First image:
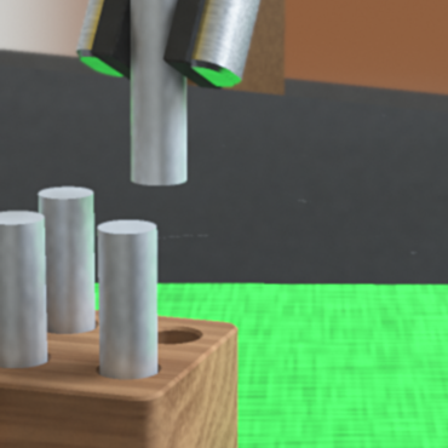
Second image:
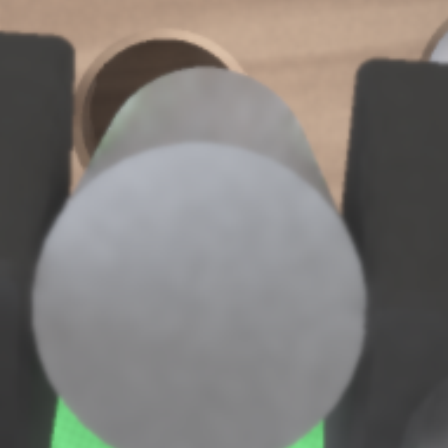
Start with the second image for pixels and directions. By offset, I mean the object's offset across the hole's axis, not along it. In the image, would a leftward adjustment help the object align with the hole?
Yes
